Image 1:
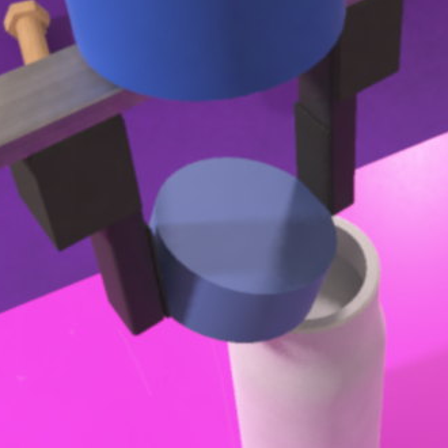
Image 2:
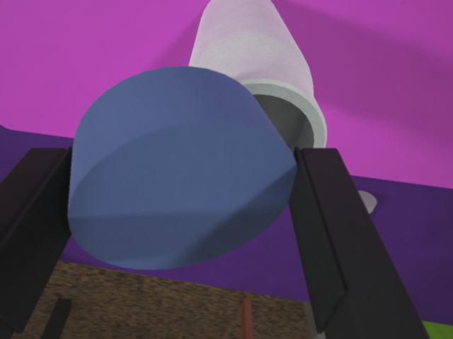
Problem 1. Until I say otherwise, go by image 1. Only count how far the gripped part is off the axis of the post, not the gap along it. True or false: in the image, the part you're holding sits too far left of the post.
True
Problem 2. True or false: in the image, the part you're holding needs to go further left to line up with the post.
False
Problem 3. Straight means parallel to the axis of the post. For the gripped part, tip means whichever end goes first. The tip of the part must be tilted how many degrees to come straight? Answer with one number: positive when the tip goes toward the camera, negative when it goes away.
-4°
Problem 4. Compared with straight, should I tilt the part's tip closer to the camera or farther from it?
Farther from the camera.
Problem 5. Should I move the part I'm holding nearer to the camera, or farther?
I should move it farther.
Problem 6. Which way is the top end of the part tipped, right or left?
It's tipped right.
